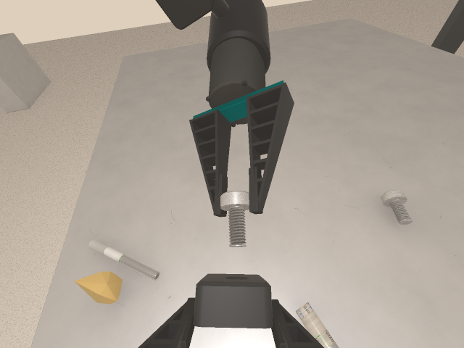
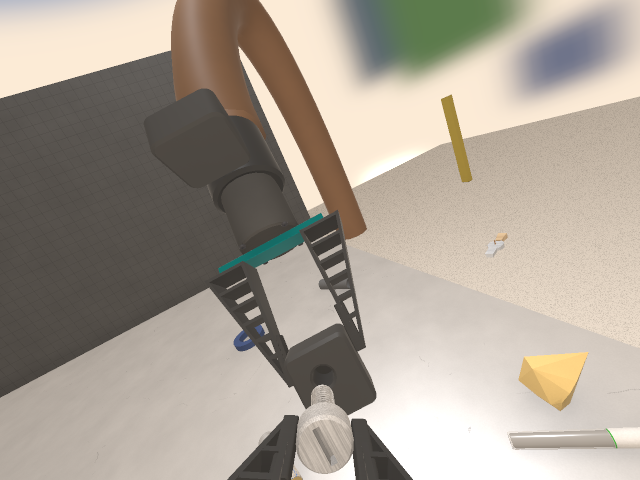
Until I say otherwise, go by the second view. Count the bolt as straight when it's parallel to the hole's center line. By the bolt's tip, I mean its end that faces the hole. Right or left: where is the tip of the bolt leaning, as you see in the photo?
left
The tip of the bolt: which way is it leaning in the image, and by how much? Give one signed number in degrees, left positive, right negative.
3.0°
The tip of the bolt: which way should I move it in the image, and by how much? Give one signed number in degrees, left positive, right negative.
-3.0°
